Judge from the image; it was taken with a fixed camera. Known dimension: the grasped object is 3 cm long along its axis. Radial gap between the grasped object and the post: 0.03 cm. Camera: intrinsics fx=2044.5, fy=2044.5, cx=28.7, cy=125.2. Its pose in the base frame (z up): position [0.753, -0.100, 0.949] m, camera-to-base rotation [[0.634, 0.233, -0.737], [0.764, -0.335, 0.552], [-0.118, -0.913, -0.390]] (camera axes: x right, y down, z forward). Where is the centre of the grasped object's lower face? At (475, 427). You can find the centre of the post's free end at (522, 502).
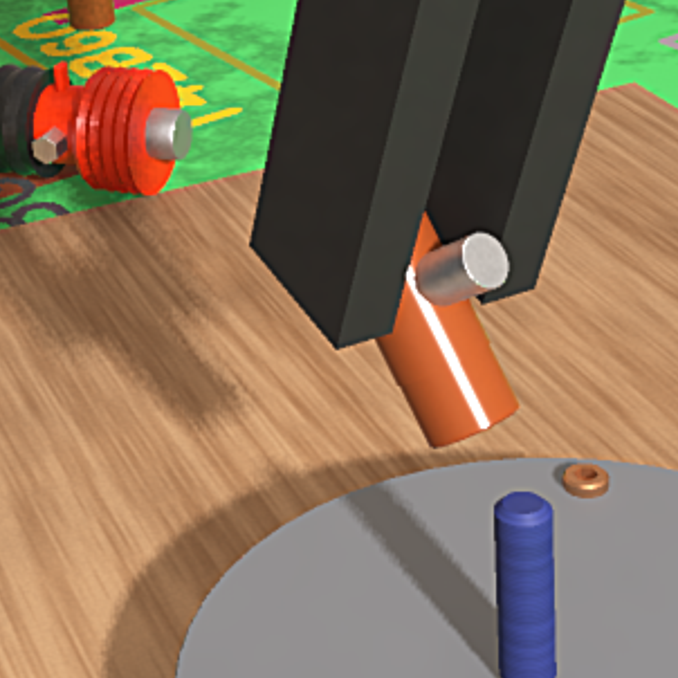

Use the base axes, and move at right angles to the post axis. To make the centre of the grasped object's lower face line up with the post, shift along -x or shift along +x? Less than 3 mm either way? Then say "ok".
+x
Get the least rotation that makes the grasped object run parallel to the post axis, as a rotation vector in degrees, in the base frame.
[1, 34, 0]
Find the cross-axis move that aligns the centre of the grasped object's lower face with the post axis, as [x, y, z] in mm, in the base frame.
[9.3, -2.6, 0.0]
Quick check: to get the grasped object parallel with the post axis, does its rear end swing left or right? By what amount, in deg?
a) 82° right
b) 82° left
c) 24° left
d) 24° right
d
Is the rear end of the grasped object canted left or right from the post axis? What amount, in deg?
Left, 24°
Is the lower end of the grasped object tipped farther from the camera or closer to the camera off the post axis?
Closer
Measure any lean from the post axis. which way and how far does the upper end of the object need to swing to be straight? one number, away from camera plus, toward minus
-24°
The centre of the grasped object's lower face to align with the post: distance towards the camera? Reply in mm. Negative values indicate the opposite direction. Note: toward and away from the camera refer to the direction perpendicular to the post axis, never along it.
8.0
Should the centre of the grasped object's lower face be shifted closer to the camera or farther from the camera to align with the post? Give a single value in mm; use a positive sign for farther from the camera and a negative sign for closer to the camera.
-8.0
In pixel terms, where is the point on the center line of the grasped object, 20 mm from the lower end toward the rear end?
(405, 287)
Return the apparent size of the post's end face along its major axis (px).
41 px
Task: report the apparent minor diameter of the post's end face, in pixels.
23 px
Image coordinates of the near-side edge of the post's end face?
(523, 514)
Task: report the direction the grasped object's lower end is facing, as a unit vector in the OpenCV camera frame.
[0.43, 0.90, -0.10]
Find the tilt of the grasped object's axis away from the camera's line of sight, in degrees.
83°
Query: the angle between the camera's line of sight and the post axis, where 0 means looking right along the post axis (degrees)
56°
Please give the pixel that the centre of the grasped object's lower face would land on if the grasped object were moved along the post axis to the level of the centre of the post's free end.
(477, 467)
